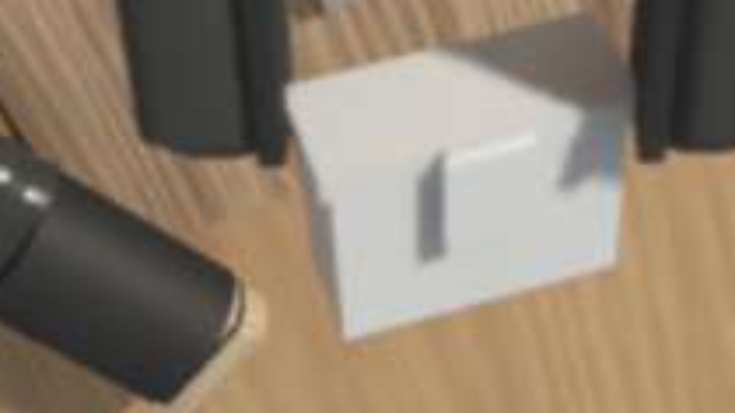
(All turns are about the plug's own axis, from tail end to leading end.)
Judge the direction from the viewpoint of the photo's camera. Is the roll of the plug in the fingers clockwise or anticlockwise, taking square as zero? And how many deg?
19° anticlockwise
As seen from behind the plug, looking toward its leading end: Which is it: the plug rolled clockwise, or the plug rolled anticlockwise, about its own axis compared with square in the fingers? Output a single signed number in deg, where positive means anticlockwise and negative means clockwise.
19
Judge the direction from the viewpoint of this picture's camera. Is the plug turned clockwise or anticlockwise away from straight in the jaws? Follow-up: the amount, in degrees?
19° anticlockwise
